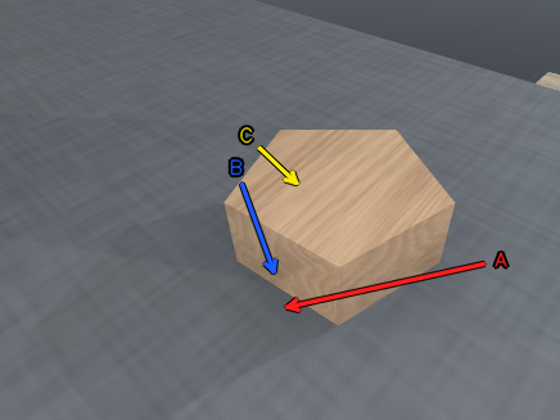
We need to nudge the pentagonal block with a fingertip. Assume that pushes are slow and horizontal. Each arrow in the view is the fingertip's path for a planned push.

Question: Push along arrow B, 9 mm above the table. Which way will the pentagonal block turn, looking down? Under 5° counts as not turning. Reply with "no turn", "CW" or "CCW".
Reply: CCW

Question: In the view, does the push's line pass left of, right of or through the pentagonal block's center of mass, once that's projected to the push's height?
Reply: Left of it

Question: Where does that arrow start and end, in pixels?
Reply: From (242, 184) to (273, 271)
